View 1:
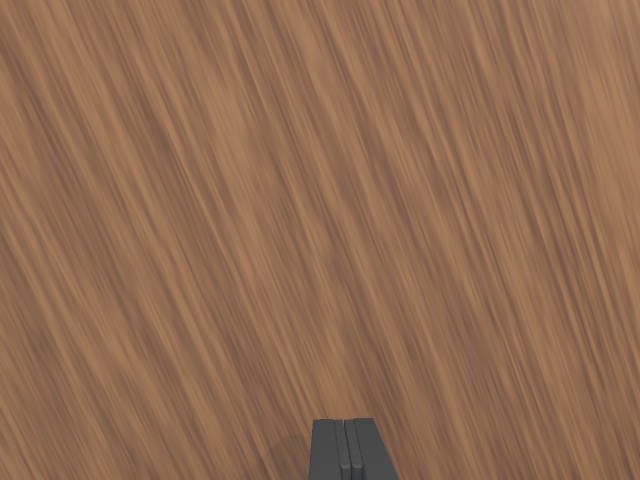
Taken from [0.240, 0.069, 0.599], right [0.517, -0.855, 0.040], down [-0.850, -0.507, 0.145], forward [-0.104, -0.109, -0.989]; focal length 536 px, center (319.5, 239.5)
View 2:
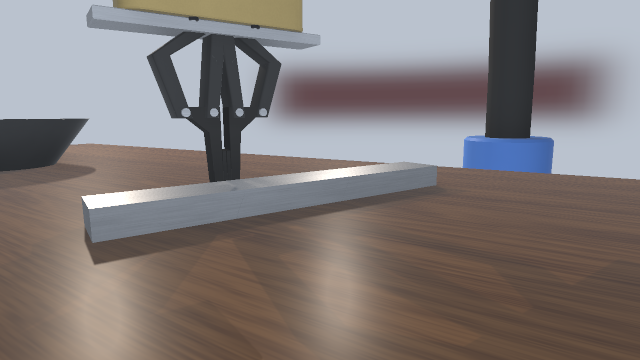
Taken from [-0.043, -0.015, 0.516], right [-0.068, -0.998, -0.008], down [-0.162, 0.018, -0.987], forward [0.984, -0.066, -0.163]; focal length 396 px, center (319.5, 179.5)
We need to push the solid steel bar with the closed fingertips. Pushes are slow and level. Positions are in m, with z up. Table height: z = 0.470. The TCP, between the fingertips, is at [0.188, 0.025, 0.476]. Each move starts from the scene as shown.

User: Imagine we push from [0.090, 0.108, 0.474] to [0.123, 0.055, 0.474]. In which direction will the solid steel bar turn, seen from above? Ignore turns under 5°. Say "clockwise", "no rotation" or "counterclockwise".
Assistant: no rotation

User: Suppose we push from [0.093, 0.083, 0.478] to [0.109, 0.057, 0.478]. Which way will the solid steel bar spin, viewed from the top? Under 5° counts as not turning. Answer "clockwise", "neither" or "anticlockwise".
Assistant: neither

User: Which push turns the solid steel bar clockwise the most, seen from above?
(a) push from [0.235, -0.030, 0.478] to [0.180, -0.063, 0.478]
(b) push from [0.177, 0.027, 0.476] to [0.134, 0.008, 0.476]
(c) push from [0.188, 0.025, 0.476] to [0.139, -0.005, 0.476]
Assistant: (a)

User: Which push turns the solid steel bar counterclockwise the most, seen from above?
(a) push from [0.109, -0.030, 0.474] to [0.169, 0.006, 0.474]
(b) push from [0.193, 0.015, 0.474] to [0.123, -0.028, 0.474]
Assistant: (b)
